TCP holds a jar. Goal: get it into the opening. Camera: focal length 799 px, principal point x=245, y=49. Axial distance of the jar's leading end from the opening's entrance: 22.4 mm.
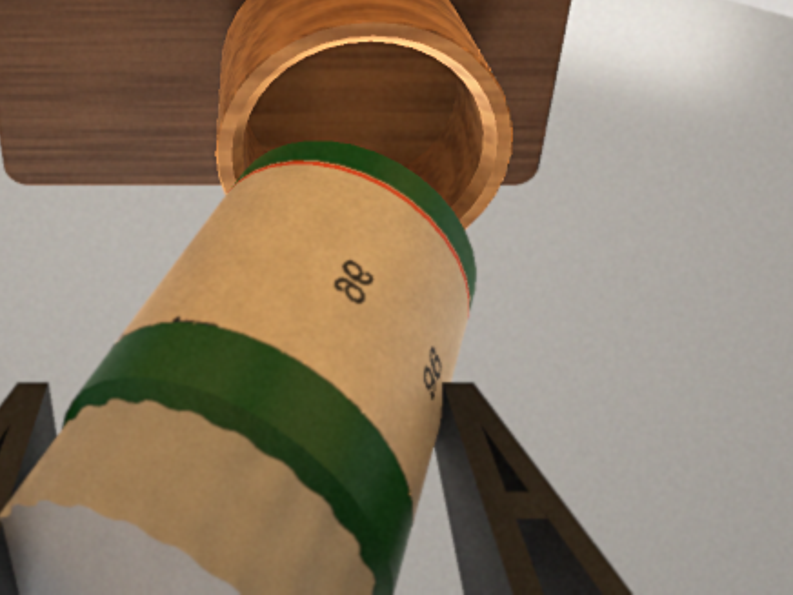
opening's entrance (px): x=363, y=155
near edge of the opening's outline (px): x=343, y=49
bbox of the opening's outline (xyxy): [243, 47, 486, 249]
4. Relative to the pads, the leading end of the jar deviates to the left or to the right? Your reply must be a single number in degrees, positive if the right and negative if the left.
24.3
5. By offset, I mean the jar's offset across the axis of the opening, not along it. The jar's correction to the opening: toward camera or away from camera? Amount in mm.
Toward camera, 0.6 mm.
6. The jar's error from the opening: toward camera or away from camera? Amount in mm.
Away from camera, 0.6 mm.
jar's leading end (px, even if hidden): x=349, y=242
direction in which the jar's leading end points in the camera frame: [0.41, -0.43, 0.80]
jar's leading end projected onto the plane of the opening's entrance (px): x=335, y=163
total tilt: 24.3 degrees
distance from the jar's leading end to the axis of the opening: 5.6 mm
